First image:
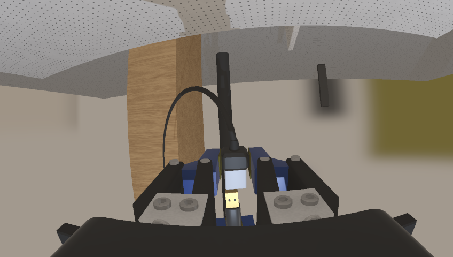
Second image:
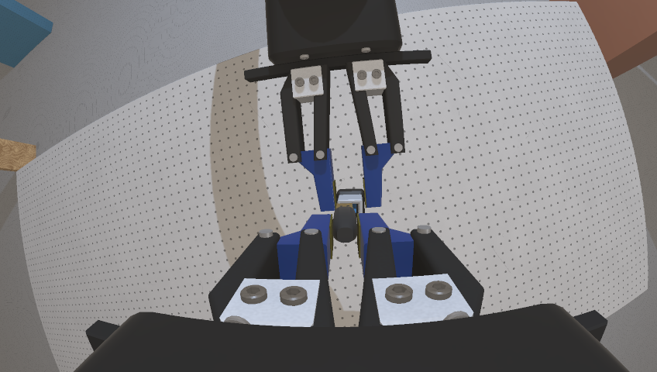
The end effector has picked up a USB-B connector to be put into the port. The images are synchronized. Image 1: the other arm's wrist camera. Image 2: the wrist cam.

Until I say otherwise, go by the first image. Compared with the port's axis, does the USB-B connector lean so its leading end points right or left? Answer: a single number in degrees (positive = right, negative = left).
-3
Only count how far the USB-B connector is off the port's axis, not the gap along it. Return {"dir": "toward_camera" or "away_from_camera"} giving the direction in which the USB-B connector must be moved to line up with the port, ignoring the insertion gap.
{"dir": "away_from_camera"}
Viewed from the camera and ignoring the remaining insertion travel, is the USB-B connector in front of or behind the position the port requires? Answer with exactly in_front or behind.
in_front
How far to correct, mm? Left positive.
-2.7 mm
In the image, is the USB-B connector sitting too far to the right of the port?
No
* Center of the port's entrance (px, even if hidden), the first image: (235, 184)
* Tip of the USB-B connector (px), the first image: (231, 189)
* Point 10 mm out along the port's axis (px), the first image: (235, 197)
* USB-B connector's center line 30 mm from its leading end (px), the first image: (234, 224)
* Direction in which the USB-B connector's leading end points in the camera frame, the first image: [-0.08, -0.97, -0.24]
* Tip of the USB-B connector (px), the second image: (344, 210)
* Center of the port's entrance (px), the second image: (350, 211)
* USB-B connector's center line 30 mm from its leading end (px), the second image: (345, 228)
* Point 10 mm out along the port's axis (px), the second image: (349, 216)
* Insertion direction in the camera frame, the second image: [0.09, -0.18, 0.98]
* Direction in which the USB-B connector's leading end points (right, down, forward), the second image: [0.05, -0.18, 0.98]
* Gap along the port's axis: 2.9 mm
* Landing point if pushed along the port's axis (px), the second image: (344, 208)
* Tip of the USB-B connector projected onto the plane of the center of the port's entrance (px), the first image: (231, 185)
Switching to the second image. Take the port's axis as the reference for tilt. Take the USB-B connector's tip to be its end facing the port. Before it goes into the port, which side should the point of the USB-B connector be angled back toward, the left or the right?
It should be angled back toward the right.
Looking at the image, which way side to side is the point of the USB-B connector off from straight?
Left
